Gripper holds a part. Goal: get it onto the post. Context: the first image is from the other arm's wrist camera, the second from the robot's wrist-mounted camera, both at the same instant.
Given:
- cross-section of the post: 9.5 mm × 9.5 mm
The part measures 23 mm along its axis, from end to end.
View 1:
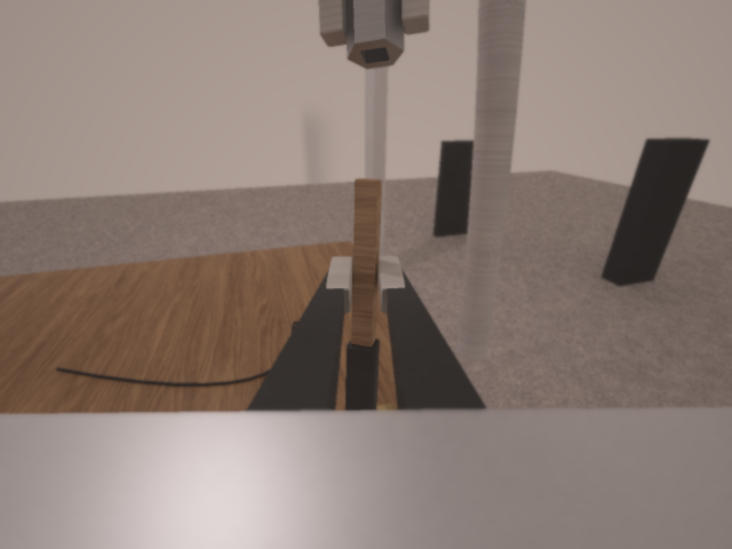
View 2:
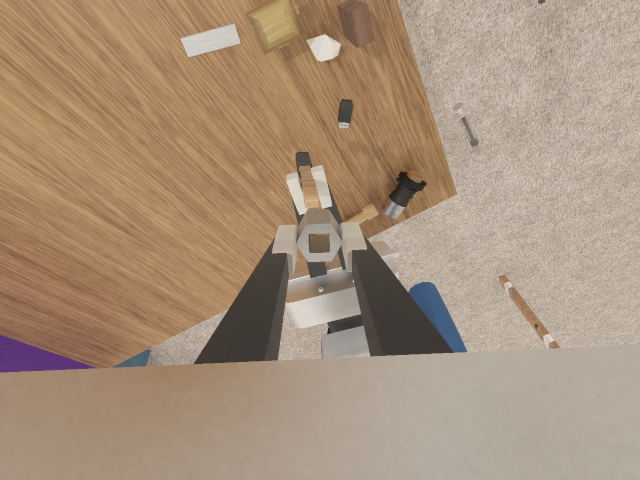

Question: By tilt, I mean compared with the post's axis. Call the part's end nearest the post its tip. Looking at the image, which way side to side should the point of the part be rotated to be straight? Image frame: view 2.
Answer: Left
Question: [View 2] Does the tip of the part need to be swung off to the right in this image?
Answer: No.
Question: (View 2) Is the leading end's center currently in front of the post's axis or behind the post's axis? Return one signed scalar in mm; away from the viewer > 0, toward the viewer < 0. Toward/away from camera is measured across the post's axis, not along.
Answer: -4.7
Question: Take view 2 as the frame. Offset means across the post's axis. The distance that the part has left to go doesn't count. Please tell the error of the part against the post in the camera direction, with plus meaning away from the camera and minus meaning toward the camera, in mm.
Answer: -4.7 mm
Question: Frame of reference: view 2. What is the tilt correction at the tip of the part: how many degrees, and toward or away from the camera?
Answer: 7° toward the camera
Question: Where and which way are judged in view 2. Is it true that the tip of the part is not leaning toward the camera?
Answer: Yes
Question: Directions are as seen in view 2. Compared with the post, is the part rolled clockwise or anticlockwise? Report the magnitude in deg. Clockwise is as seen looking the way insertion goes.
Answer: 0°
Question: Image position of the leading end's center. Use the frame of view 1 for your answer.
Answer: (375,55)
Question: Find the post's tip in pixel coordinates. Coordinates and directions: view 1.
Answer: (368,179)
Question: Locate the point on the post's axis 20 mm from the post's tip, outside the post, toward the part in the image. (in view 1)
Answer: (370,125)
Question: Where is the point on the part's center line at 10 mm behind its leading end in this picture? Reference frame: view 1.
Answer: (374,27)
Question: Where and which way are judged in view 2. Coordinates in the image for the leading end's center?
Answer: (318,226)
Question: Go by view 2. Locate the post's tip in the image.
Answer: (311,201)
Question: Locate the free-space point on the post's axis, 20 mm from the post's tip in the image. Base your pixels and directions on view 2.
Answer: (314,214)
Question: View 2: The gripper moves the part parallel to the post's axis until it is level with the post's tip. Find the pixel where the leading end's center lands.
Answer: (311,195)
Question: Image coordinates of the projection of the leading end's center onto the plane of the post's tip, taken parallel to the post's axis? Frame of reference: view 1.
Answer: (371,179)
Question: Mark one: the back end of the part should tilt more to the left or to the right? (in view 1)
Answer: right
